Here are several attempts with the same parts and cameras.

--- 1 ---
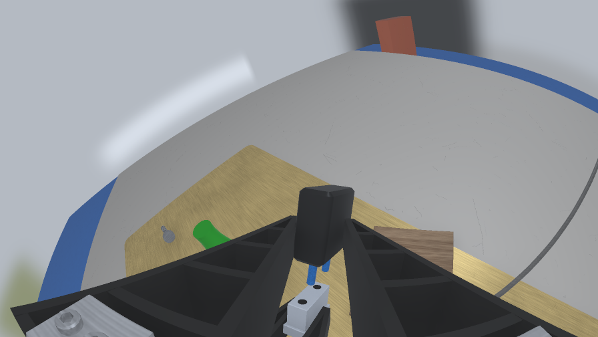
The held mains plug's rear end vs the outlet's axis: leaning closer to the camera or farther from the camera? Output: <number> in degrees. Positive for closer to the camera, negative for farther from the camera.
-1
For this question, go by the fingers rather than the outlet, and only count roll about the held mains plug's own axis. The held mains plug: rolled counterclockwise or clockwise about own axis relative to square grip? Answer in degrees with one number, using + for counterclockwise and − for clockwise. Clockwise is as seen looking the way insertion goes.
-23
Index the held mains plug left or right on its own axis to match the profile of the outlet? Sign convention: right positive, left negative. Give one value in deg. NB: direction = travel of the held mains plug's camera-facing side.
0
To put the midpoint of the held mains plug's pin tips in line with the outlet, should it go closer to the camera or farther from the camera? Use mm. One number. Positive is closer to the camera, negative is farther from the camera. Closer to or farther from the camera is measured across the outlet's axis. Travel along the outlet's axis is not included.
-3
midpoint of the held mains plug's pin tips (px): (318, 277)

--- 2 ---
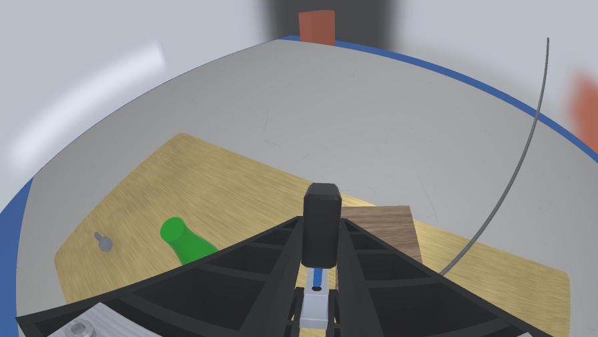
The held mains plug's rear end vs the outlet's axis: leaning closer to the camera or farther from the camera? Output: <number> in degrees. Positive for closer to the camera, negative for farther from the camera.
0
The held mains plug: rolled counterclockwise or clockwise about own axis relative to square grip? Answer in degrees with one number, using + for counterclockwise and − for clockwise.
0
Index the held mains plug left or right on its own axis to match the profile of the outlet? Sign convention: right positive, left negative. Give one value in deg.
0
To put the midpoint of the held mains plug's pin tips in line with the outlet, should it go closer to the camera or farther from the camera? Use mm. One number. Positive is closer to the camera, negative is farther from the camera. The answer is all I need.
0
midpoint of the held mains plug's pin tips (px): (317, 276)
